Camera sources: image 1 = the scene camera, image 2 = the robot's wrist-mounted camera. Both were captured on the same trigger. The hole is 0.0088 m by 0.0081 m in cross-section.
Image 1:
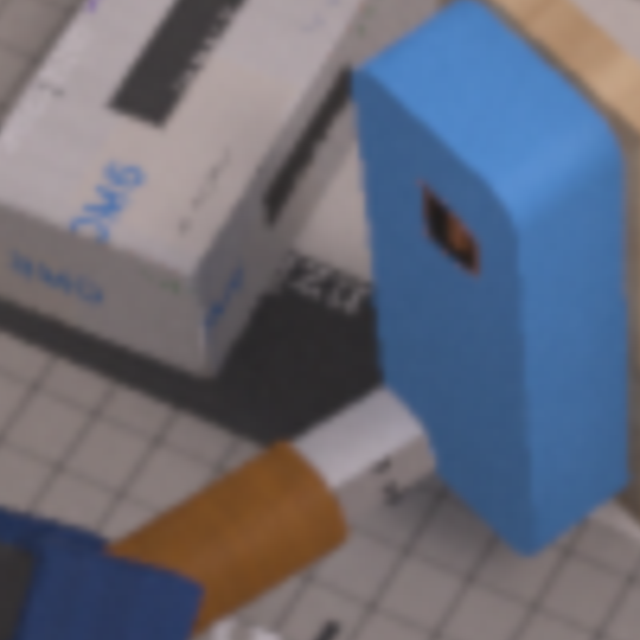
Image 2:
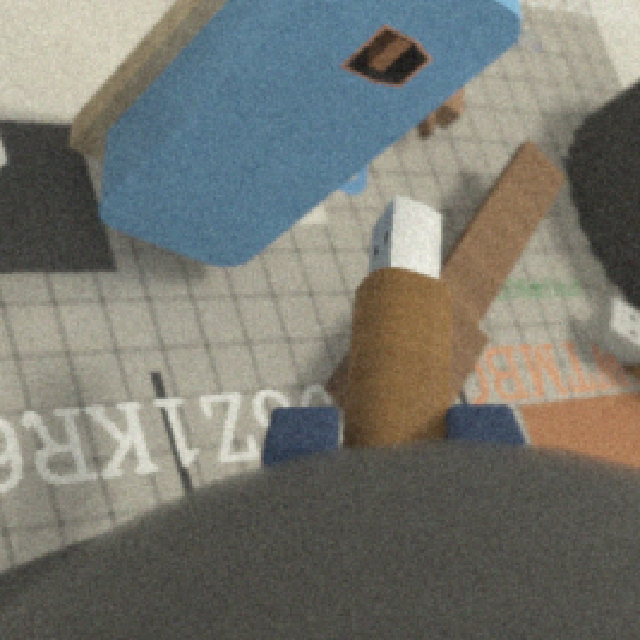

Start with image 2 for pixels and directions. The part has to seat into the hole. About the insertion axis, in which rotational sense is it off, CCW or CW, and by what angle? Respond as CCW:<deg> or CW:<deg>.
CCW:15
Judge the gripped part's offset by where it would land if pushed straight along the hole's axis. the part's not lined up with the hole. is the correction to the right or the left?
to the left
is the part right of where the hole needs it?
yes
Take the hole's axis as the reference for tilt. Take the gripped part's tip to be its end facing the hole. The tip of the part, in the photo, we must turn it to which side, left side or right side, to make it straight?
left
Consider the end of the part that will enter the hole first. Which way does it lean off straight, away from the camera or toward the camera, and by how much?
Away from the camera, 3°
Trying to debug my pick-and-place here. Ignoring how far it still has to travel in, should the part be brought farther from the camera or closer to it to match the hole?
Closer
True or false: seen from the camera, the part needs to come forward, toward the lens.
True
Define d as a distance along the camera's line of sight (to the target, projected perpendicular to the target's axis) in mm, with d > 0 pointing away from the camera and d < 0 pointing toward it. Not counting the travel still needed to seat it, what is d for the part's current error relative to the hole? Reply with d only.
14.6
